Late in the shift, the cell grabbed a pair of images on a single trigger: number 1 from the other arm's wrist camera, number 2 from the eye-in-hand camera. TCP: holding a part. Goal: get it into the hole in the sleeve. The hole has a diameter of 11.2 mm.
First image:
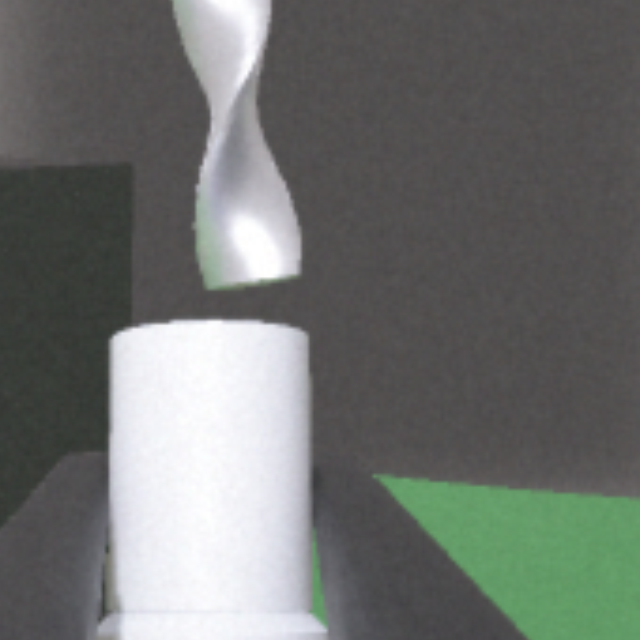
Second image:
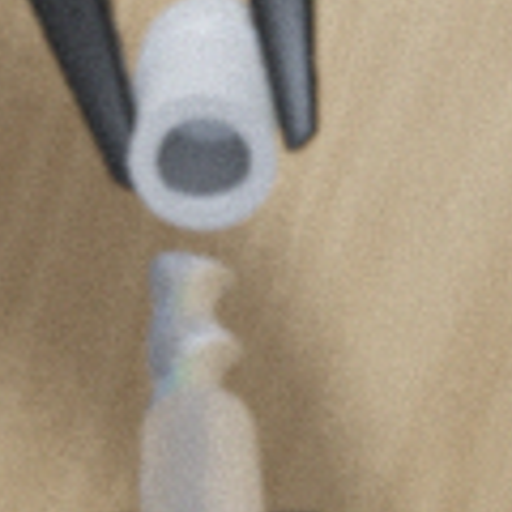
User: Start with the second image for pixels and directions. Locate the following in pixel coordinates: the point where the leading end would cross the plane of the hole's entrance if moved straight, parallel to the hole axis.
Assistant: (194,248)
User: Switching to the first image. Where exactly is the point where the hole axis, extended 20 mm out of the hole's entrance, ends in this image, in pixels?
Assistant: (209,119)
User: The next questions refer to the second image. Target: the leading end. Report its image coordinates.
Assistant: (191,274)
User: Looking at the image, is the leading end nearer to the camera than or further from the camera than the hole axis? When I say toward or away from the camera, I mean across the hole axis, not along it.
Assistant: further
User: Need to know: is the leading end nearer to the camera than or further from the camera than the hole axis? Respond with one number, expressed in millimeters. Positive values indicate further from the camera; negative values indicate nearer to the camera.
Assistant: +10.9
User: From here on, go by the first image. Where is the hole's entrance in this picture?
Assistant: (210,340)
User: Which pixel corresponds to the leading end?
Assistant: (252,283)
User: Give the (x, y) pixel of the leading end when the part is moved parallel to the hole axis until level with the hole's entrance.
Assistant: (253,360)
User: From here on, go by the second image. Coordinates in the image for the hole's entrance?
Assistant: (203,162)
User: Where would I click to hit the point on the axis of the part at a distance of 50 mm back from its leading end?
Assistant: (198,437)
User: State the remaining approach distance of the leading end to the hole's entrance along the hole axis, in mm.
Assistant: 7.3 mm
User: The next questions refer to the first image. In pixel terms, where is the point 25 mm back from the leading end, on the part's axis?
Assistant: (225,24)
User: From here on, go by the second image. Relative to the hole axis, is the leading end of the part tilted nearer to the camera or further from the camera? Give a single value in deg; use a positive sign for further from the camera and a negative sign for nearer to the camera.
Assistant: +8
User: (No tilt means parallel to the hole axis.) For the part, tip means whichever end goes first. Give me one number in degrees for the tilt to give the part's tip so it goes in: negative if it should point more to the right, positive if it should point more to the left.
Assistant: -2°
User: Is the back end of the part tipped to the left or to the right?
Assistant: right
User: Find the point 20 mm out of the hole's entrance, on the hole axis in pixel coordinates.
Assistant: (196,230)
